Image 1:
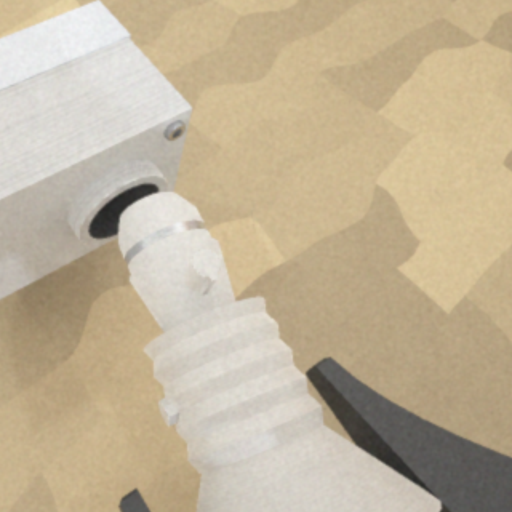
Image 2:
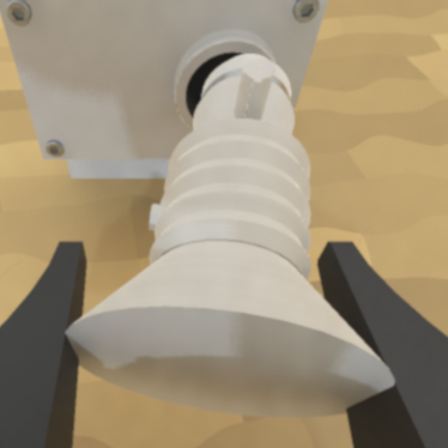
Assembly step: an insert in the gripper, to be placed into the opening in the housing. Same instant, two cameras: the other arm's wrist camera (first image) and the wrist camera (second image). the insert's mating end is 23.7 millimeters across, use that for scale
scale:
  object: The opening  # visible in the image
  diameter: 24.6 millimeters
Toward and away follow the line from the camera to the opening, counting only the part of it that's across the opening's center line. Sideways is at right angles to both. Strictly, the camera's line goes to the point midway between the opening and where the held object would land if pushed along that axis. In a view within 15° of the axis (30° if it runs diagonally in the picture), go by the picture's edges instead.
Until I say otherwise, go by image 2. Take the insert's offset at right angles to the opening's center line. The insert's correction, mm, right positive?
-6.1 mm
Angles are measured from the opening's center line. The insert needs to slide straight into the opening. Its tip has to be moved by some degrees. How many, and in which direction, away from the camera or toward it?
1.6 degrees, away from the camera.
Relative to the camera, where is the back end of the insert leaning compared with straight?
Away from the camera
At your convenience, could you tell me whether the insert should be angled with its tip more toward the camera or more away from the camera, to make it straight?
Away
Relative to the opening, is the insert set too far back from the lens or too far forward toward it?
Too far forward toward the lens, 4.4 mm.
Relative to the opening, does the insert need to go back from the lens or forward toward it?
Back from the lens, 4.4 mm.
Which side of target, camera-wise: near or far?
Near.
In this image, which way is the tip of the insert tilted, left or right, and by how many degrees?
Right, 10.9 degrees
